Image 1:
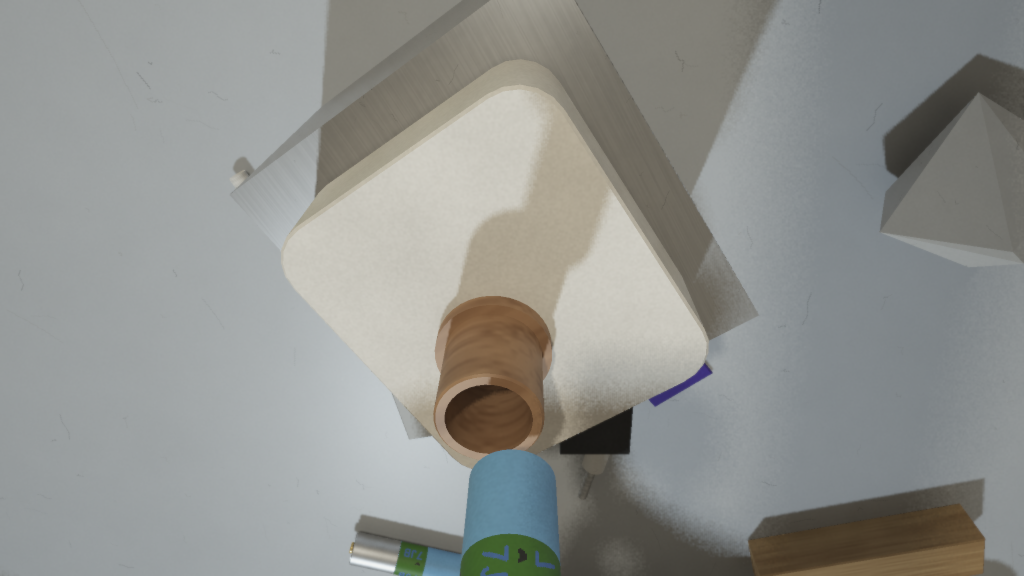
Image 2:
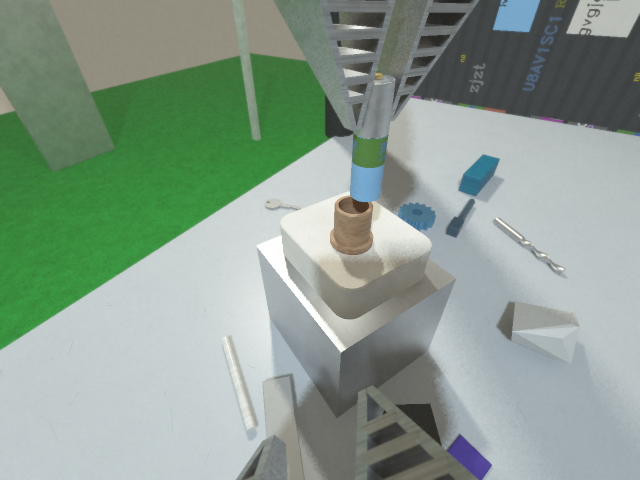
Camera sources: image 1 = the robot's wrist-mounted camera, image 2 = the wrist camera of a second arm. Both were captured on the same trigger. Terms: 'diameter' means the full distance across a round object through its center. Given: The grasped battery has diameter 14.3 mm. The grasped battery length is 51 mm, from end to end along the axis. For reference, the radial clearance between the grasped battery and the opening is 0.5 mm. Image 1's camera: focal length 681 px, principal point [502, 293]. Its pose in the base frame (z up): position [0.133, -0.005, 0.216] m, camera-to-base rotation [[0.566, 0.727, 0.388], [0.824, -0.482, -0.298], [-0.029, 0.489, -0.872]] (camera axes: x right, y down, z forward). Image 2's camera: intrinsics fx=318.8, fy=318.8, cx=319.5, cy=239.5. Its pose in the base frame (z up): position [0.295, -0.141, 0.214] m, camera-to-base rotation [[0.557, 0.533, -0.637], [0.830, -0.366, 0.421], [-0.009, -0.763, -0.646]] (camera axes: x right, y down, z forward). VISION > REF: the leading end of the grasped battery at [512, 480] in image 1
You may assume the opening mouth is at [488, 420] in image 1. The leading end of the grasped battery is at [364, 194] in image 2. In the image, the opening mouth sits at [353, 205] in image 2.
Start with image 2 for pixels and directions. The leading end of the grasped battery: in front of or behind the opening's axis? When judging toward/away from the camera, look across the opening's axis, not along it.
In front
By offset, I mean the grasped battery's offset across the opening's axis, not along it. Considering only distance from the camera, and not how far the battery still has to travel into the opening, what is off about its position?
It is too close to the camera
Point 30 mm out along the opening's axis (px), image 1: [478, 564]
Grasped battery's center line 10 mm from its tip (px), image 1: [511, 528]
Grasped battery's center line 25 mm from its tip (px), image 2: [369, 143]
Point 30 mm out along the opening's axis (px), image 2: [357, 148]
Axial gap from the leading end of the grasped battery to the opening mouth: 9 mm
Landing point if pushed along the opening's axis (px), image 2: [363, 210]
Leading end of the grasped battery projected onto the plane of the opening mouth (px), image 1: [513, 442]
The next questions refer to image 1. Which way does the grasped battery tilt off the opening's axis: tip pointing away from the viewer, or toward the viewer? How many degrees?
0°
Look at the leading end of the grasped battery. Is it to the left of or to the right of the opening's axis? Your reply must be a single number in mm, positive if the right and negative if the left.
5
